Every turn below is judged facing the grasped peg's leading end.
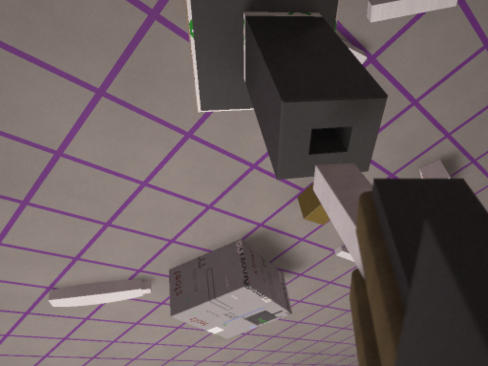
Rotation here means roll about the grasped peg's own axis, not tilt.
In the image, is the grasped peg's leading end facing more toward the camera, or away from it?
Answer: away
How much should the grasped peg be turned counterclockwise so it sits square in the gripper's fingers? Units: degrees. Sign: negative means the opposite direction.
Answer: -5
